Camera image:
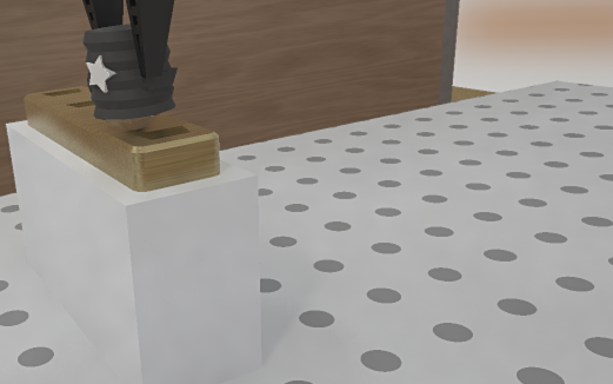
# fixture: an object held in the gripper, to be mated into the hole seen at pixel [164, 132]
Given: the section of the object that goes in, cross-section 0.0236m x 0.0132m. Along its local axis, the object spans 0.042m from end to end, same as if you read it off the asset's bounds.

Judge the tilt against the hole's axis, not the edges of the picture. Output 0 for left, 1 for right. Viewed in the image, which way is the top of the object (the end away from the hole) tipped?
0
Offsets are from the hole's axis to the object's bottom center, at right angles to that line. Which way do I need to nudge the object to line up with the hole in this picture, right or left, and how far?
Right, 11.7 mm
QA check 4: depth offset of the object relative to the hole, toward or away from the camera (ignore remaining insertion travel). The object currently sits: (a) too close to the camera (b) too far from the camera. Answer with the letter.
b
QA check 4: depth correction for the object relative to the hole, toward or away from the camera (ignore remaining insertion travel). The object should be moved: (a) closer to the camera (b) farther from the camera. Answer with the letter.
a
